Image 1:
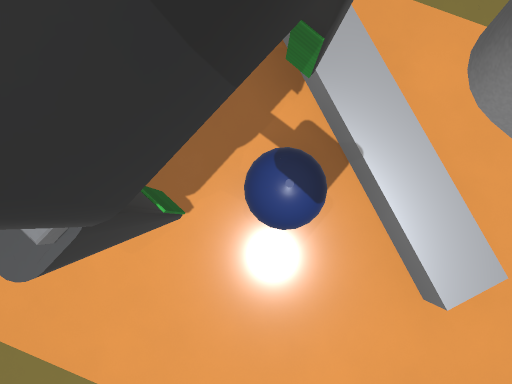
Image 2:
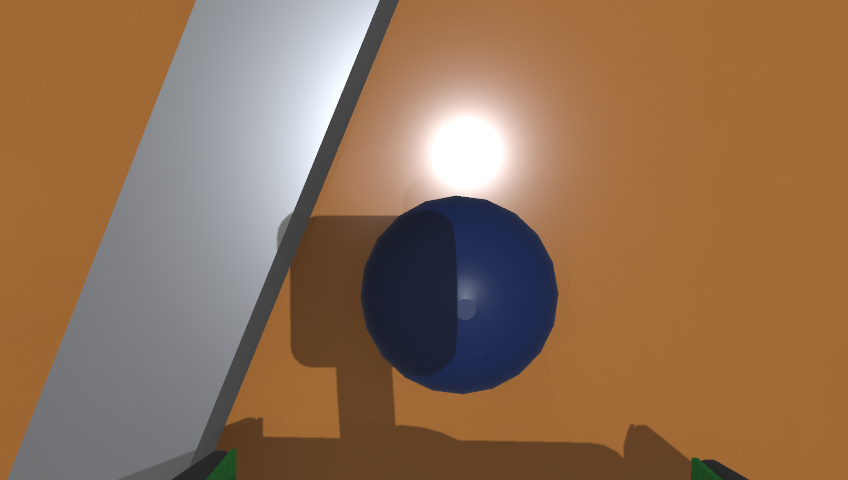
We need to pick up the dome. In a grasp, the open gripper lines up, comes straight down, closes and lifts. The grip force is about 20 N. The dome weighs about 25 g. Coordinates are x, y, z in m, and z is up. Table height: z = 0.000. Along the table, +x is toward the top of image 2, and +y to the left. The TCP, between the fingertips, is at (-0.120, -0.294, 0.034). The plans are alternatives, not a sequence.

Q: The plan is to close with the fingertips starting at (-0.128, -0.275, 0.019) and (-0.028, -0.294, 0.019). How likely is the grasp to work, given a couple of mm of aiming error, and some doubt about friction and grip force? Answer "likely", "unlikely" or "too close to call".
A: unlikely

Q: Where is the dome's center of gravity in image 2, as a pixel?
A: (460, 298)

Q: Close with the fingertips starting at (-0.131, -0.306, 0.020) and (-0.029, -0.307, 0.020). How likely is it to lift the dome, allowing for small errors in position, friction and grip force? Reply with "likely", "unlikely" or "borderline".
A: unlikely

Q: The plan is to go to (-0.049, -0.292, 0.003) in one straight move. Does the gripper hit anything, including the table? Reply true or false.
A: true
